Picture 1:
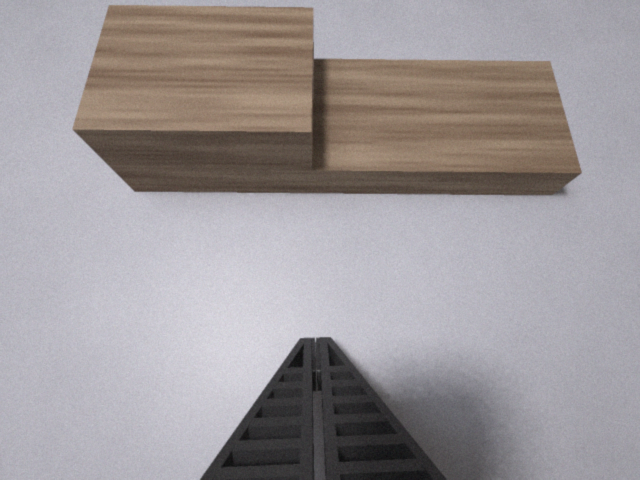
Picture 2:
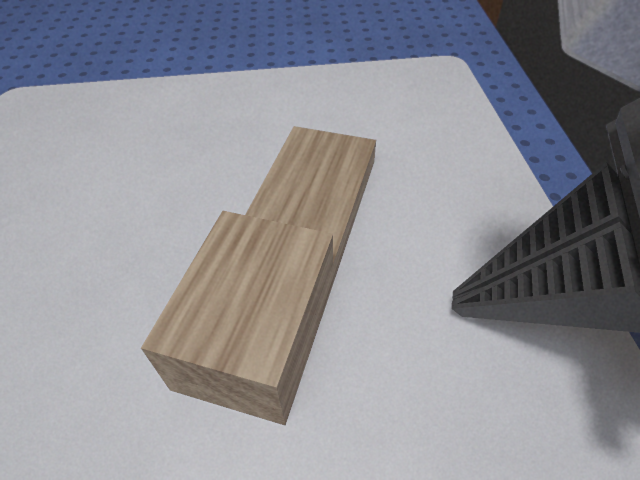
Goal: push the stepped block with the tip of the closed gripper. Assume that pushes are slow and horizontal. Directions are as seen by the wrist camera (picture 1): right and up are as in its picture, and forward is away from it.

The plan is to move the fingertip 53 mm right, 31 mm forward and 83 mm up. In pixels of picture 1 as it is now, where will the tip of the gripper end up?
(452, 110)

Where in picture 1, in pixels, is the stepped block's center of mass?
(302, 114)

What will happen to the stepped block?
It slides, and turns counterclockwise by about 25° (seen from above).
